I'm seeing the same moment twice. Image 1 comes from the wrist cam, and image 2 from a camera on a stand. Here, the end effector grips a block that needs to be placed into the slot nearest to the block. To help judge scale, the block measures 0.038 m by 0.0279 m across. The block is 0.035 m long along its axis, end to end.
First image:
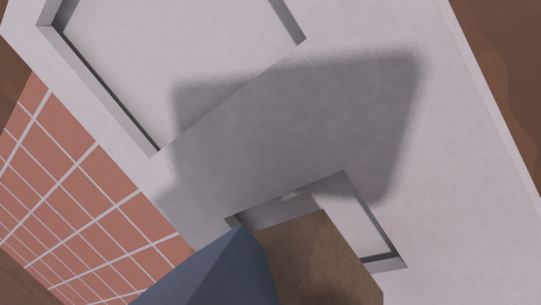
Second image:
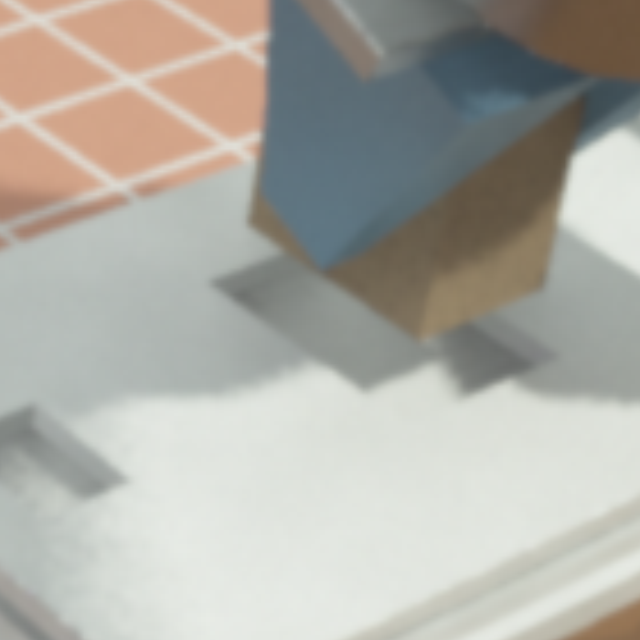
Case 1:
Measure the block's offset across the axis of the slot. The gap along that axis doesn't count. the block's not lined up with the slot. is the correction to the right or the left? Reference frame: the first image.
to the right
